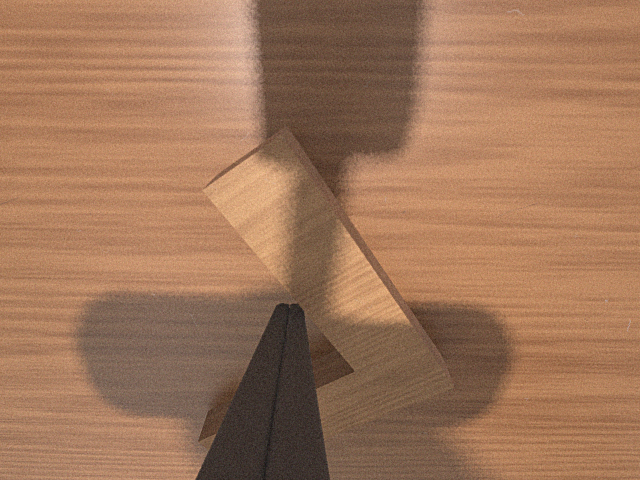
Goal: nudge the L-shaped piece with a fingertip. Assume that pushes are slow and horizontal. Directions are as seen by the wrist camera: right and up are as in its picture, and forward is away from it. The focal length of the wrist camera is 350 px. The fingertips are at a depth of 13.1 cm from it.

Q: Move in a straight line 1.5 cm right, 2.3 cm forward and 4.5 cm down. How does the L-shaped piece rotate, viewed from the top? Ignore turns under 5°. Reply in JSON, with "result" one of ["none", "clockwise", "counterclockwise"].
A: {"result": "none"}

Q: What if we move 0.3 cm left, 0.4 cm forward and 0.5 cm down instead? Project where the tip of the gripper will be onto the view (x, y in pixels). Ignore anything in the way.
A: [282, 317]

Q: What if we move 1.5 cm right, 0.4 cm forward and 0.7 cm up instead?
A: [329, 288]

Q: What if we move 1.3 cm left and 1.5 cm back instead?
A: [246, 316]

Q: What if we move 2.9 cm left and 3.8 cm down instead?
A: [212, 409]

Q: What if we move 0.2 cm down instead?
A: [289, 312]
